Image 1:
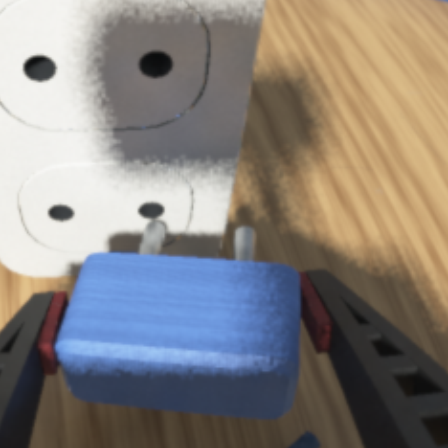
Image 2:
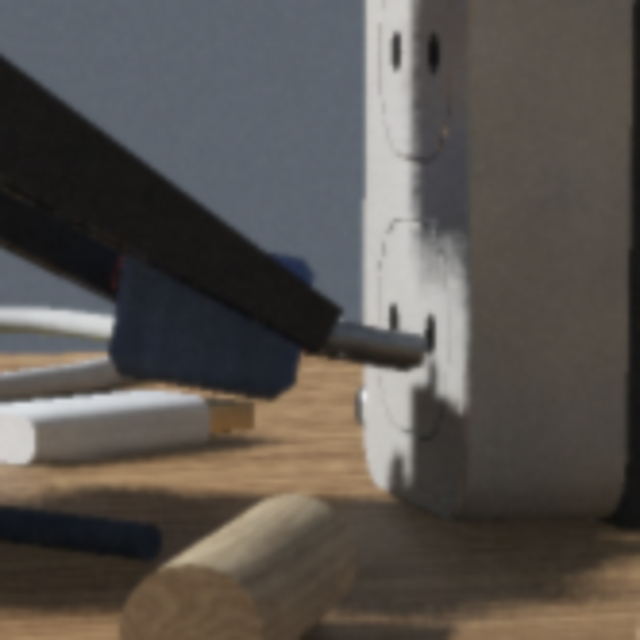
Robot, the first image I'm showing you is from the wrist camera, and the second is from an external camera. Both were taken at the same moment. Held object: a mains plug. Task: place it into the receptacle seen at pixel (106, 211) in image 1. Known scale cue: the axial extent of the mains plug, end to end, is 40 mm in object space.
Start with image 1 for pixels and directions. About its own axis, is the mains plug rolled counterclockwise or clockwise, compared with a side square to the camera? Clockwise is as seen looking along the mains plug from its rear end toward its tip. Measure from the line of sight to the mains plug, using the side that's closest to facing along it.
Counterclockwise

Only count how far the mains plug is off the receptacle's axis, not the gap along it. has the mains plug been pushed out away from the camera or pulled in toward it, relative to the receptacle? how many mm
pushed out away from the camera, 3.0 mm

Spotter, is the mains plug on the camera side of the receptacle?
No

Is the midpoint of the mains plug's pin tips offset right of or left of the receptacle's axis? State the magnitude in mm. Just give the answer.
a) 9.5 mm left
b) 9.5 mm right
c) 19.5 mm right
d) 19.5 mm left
c

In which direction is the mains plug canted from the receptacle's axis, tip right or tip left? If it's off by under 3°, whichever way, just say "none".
Right

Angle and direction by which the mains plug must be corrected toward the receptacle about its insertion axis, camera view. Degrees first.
6° clockwise

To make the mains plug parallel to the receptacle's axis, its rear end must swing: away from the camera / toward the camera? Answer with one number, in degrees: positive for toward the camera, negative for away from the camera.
-10

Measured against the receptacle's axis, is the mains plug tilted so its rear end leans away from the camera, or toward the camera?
Toward
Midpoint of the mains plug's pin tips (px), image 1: [200, 230]
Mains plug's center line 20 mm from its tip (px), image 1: [188, 300]
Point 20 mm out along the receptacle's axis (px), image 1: [106, 291]
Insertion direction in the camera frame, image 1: [-0.04, -0.86, 0.52]
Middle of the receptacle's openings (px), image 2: [411, 328]
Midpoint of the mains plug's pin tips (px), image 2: [420, 355]
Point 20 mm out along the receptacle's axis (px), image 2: [267, 330]
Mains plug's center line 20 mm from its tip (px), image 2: [268, 329]
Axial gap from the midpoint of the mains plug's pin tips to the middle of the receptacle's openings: 4.1 mm
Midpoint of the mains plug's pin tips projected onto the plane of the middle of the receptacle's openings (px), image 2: [451, 354]
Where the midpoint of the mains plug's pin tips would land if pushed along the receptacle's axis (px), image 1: [198, 215]
